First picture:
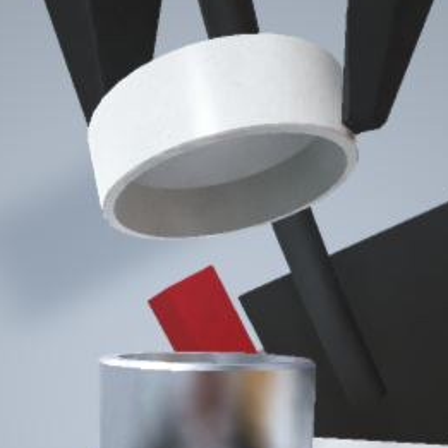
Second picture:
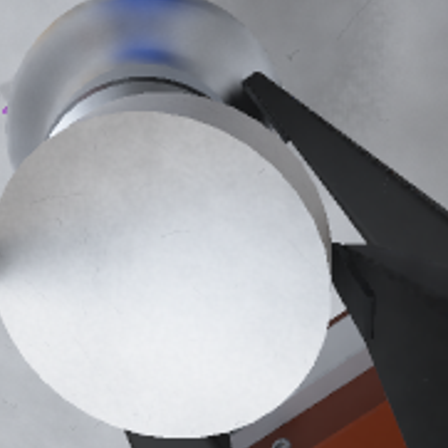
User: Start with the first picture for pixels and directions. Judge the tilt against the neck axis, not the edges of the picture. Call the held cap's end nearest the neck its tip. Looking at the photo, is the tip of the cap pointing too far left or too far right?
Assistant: It's pointing too far right.
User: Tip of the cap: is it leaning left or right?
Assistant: Right.
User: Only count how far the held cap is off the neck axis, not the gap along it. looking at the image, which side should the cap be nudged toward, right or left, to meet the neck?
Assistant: left
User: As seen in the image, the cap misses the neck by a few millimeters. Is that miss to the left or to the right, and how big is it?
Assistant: To the right, 3 mm
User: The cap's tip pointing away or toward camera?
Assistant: toward
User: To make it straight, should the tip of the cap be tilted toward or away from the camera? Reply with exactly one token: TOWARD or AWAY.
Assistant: AWAY
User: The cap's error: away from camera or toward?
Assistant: Toward the camera.
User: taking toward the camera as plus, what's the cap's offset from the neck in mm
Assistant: +2 mm
